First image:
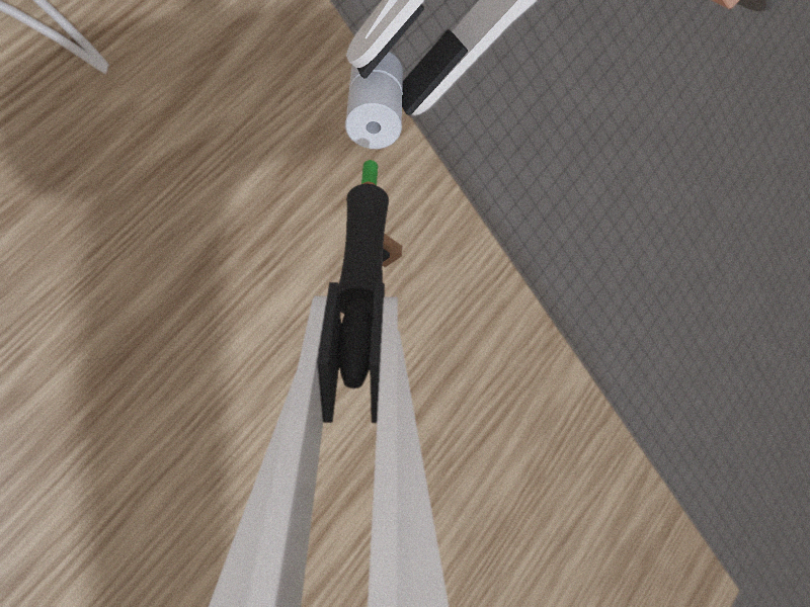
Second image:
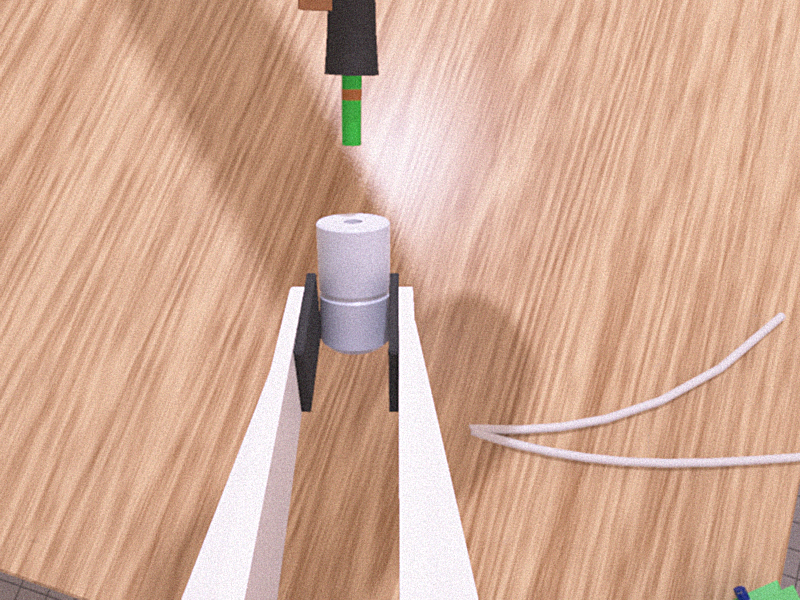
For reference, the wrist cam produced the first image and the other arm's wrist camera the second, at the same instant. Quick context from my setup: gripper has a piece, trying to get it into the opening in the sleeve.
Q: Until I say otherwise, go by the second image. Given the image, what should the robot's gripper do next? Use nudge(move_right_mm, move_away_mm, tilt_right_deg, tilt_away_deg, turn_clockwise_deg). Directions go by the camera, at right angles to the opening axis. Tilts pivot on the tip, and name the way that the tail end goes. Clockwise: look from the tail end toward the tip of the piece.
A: nudge(-0.1, -0.1, -1, 1, 0)
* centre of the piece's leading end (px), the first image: (370, 165)
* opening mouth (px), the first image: (373, 127)
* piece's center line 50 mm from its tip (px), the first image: (359, 304)
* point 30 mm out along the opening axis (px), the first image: (368, 199)
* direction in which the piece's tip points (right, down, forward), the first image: [0.02, -0.78, 0.63]
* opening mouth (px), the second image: (353, 221)
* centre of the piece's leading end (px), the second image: (351, 144)
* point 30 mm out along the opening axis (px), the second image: (349, 78)
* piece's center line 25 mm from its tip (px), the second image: (351, 17)
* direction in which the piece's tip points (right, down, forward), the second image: [-0.03, 0.93, 0.37]
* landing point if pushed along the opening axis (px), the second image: (353, 221)
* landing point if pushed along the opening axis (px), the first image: (373, 127)
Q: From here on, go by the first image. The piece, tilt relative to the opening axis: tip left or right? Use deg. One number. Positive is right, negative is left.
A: 1
